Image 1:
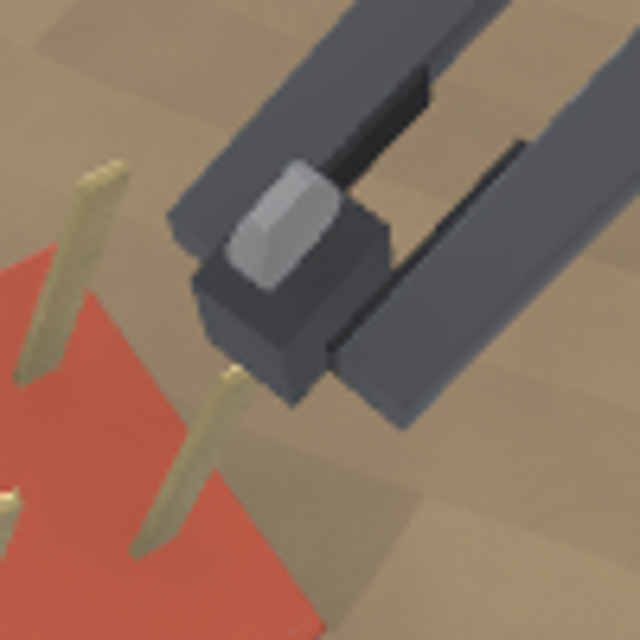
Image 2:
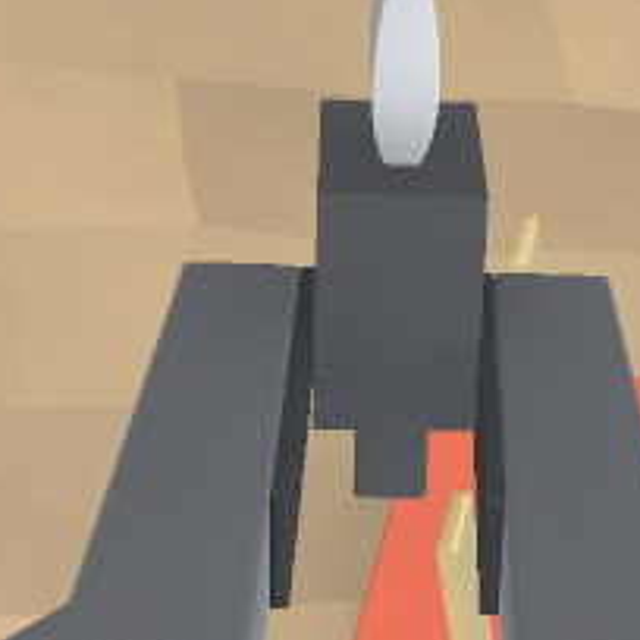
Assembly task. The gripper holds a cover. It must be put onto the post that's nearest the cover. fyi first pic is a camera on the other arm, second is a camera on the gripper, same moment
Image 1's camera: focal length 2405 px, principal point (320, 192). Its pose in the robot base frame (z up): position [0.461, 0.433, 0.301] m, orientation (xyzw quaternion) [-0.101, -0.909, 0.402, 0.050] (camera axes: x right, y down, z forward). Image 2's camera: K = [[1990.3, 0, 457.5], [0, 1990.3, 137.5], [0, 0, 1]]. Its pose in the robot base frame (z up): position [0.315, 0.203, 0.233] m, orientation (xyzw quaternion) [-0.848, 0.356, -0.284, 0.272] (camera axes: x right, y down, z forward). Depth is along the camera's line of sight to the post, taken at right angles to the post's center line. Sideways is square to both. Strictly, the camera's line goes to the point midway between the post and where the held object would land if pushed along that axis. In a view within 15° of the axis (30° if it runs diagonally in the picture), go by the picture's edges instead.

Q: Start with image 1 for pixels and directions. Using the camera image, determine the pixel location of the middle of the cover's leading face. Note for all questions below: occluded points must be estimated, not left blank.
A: (307, 340)

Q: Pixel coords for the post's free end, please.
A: (244, 367)

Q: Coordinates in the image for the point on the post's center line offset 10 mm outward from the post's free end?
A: (263, 333)

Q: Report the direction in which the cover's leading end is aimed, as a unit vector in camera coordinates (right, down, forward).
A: [0.06, 0.38, 0.92]

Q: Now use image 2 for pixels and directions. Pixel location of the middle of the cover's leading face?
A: (388, 462)

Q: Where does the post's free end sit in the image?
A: (453, 519)

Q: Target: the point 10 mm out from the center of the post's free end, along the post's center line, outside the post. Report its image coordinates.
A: (443, 449)

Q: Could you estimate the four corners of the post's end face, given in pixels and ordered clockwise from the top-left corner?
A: (451, 488), (470, 490), (455, 551), (436, 549)

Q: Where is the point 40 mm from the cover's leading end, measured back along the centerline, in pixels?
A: (404, 32)

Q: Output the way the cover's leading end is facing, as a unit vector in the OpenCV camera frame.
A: [-0.05, 0.91, 0.41]

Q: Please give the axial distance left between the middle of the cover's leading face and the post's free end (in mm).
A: 11.7 mm

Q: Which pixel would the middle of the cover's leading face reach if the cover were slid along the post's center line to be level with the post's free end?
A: (403, 544)

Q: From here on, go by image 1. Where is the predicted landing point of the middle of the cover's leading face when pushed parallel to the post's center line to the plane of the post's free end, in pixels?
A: (284, 381)

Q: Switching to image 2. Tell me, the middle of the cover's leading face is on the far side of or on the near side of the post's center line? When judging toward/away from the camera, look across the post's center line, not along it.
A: near side

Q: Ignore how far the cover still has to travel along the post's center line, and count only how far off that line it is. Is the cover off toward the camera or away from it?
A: toward

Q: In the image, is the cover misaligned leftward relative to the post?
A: Yes

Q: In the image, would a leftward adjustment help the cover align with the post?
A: No

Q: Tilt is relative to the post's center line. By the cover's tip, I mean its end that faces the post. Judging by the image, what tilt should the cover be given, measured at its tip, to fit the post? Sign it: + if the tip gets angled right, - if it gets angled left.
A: 10.1°

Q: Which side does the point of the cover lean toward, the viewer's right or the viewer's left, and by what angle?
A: The viewer's left, 10.1°

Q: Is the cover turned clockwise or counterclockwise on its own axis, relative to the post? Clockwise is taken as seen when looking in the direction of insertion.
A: counterclockwise

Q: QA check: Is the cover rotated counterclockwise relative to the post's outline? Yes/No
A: Yes

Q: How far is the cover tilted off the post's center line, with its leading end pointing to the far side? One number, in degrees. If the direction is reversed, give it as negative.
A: -16.5

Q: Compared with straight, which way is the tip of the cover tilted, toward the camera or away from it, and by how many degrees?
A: Toward the camera, 16.5°

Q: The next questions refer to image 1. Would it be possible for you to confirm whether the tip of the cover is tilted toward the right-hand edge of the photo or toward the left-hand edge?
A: It is tilted toward the right-hand edge.

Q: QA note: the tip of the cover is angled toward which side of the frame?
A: Right
